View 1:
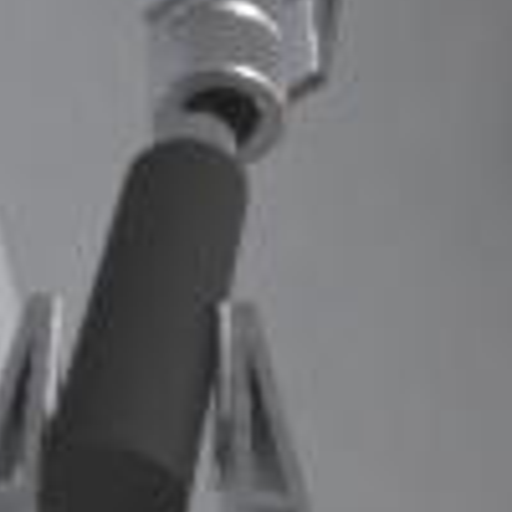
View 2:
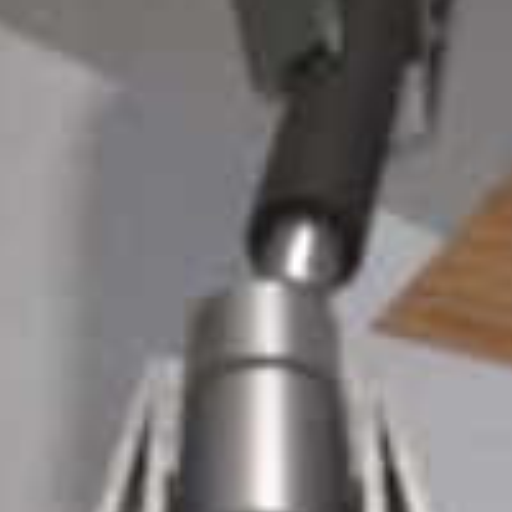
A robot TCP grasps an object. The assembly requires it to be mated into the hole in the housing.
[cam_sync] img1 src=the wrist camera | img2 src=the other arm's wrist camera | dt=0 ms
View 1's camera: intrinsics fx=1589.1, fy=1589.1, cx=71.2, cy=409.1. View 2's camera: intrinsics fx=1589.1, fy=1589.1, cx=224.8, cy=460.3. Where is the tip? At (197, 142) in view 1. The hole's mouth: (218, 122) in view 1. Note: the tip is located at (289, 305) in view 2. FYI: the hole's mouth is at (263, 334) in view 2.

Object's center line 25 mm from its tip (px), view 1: (165, 273)
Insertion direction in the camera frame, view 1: [0.05, -0.77, 0.64]
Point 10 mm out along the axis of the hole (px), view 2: (263, 270)
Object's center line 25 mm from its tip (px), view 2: (325, 166)
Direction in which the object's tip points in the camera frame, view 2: [-0.20, 0.73, -0.65]
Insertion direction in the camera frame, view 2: [-0.02, 0.76, -0.65]
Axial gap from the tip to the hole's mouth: 5.5 mm
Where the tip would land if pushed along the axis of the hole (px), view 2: (289, 340)
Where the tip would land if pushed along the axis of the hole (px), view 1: (197, 111)
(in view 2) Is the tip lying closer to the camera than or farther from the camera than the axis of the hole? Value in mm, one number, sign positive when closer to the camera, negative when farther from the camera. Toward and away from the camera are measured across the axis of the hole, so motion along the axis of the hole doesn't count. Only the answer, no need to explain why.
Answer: -1.0
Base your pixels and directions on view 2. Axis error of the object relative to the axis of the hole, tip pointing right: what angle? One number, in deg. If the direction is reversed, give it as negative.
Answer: -10
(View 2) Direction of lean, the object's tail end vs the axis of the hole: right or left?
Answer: Right
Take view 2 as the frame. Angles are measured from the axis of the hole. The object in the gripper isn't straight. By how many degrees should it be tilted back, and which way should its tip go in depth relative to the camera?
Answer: 2°, tip away from the camera
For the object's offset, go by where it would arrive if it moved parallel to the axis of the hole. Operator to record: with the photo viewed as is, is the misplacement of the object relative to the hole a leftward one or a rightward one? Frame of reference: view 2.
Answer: Rightward
